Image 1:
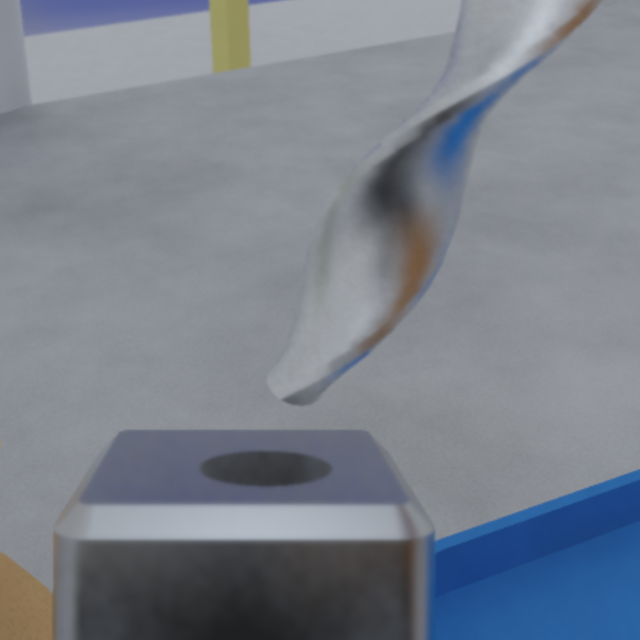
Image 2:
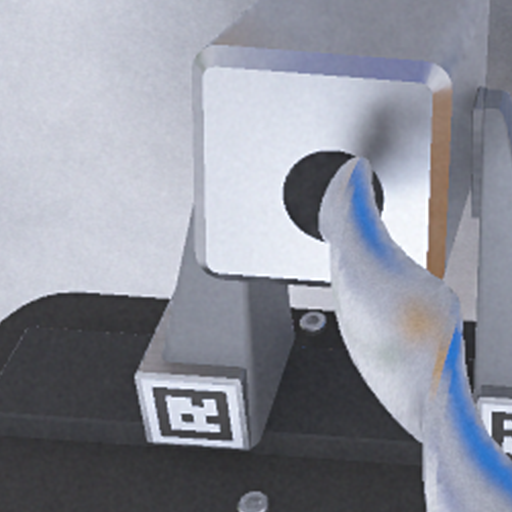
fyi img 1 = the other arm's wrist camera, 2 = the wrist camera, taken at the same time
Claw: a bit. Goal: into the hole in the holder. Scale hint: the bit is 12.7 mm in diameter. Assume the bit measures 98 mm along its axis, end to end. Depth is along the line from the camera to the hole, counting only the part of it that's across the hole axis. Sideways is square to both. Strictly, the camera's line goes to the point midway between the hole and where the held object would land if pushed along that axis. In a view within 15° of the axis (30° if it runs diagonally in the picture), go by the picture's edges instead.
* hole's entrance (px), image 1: [265, 467]
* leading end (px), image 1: [295, 383]
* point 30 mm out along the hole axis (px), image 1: [265, 158]
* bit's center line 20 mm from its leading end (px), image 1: [396, 213]
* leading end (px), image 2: [345, 199]
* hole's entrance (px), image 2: [333, 197]
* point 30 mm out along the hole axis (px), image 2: [266, 319]
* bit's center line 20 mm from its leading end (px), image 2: [397, 309]
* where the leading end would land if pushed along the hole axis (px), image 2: [358, 174]
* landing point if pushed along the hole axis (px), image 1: [295, 458]
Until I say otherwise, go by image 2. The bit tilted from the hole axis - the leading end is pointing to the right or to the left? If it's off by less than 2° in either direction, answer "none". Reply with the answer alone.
left
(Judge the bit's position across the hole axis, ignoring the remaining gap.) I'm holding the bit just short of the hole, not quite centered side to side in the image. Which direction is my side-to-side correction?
Leftward.
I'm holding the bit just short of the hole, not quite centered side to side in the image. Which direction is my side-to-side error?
Rightward.
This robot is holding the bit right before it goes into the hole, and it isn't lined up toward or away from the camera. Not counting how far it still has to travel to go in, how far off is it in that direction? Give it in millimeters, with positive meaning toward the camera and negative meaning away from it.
+4.4 mm
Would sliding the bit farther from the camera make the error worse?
No
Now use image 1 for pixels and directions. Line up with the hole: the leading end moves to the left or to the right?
left
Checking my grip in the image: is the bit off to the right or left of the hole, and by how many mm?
Right, 3.0 mm
